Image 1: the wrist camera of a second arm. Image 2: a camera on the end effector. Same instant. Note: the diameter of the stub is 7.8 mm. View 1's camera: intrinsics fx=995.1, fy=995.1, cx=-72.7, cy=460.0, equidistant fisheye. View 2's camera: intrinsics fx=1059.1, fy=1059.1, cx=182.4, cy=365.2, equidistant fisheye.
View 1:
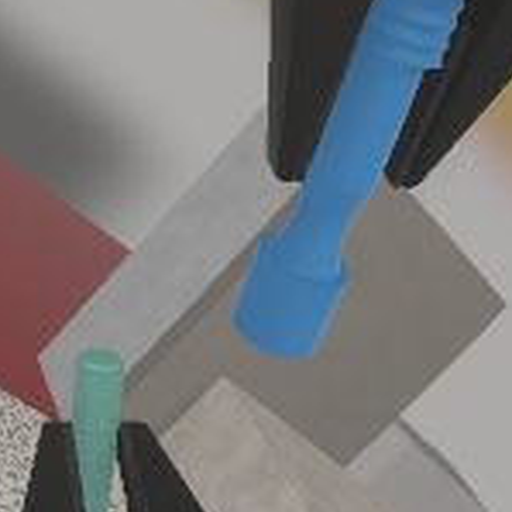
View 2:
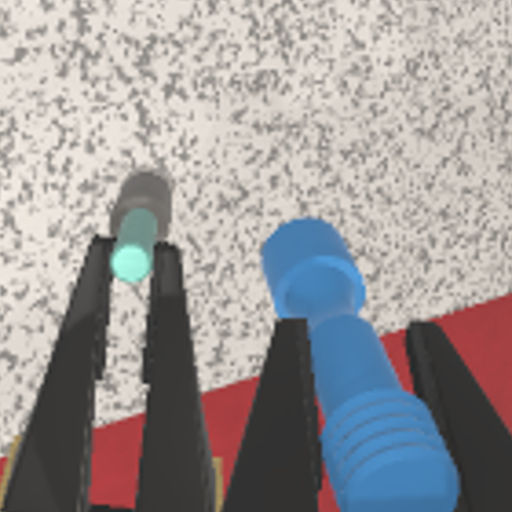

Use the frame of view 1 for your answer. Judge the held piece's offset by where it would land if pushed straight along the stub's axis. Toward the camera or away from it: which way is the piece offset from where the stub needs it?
Away

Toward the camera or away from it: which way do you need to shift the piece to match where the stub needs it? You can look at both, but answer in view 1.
Toward

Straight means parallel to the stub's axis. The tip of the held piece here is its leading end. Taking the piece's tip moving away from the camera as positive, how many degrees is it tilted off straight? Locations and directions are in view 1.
12°

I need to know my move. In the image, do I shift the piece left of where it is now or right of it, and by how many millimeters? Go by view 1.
Left of it, 28.0 mm

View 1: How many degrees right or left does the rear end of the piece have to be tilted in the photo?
11° left.

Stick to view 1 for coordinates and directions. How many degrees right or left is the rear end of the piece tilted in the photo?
11° right.
